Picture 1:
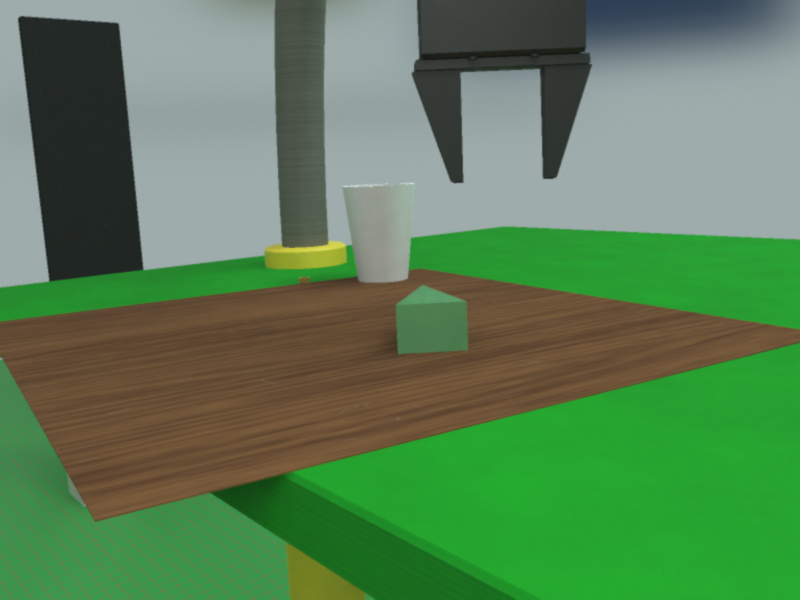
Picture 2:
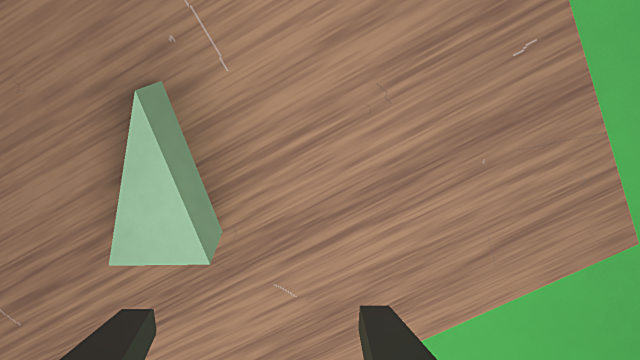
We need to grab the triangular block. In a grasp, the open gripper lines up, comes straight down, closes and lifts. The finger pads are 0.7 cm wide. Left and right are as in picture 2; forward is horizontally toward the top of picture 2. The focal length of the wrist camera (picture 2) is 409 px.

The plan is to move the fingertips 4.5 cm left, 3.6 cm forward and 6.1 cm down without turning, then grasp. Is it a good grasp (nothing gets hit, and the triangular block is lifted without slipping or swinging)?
No.

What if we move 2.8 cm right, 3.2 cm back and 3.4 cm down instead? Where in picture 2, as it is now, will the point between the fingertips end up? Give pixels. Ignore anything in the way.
(357, 326)

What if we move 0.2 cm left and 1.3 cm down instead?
(257, 284)
